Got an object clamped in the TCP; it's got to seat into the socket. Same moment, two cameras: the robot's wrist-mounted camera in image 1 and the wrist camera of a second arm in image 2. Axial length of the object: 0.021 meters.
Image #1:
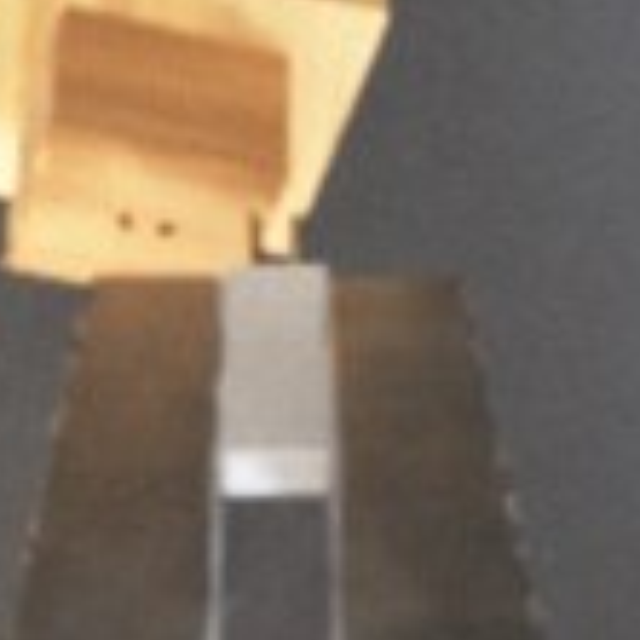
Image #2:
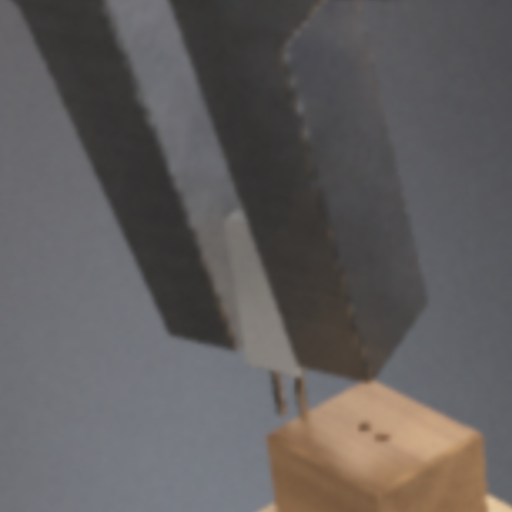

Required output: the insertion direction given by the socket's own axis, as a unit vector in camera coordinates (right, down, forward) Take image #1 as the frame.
[0.02, -0.63, 0.77]

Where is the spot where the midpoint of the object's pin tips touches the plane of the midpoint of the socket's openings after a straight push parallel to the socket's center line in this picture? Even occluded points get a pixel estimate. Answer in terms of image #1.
[275, 217]

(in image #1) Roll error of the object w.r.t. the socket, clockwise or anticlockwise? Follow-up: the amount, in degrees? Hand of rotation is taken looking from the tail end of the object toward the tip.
Hard to tell from this view: somewhere between 2° clockwise and 25° anticlockwise. I'd look again from closer, or from another side.

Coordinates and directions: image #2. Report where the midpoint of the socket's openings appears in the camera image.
[373, 431]

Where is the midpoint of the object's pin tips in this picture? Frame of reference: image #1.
[275, 219]

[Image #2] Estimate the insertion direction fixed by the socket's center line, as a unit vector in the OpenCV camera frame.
[0.06, 0.86, 0.50]

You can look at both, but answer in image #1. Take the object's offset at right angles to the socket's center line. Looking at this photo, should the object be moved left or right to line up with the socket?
It should be moved left.

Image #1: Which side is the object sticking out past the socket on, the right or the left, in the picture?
right

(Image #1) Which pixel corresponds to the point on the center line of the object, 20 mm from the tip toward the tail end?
[275, 459]

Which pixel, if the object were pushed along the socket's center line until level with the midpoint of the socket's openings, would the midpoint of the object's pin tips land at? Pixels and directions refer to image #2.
[293, 417]

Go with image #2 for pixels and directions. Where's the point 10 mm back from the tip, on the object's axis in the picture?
[279, 323]

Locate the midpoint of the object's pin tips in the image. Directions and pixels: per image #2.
[293, 416]

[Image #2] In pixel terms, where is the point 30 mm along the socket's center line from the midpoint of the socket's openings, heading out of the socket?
[342, 133]

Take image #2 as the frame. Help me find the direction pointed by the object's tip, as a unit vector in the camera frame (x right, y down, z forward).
[0.08, 0.85, 0.51]

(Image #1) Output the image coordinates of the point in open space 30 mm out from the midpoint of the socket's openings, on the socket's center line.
[120, 614]

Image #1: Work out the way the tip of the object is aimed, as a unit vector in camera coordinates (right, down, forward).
[0.01, -0.61, 0.79]

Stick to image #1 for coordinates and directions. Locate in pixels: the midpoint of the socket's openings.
[144, 226]

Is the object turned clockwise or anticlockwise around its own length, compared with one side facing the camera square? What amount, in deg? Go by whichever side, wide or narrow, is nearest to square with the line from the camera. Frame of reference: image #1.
Hard to tell from this view: somewhere between 23° clockwise and 11° anticlockwise. I'd look again from closer, or from another side.

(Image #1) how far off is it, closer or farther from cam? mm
closer, 1.2 mm

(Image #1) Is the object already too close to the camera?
Yes

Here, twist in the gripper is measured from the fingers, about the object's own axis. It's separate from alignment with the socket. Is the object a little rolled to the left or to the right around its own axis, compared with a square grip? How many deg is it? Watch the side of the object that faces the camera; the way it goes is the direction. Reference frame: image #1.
Can't tell exactly from this view: probably between 7° left and 21° right. A closer look or another angle would help.
